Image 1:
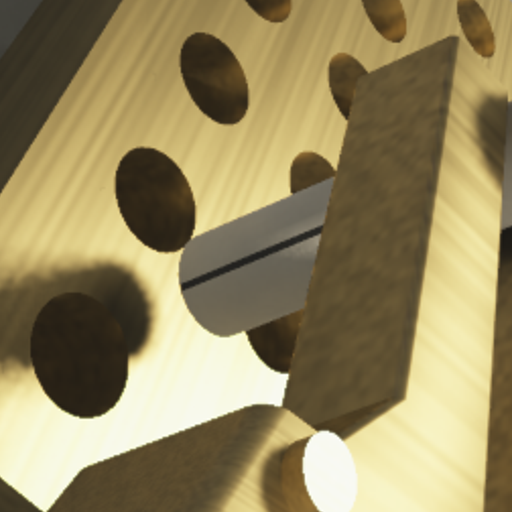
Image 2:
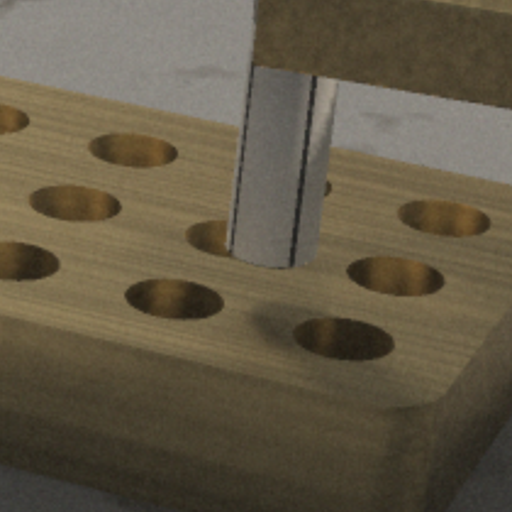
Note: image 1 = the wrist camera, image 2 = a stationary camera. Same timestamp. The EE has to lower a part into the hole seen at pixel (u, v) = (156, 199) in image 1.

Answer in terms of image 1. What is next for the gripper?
Move the part 10.3 mm up in the image and 4.0 mm farther from the camera. Then push it straight in.
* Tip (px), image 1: (213, 286)
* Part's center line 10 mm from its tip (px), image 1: (293, 253)
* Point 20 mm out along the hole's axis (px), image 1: (311, 130)
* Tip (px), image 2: (270, 252)
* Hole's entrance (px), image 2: (174, 299)
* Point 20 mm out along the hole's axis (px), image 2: (191, 138)
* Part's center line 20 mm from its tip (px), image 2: (290, 90)
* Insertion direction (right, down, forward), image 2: [-0.04, 0.90, 0.44]
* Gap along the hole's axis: 5.6 mm
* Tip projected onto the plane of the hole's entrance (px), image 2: (265, 296)
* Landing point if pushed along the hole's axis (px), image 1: (169, 304)
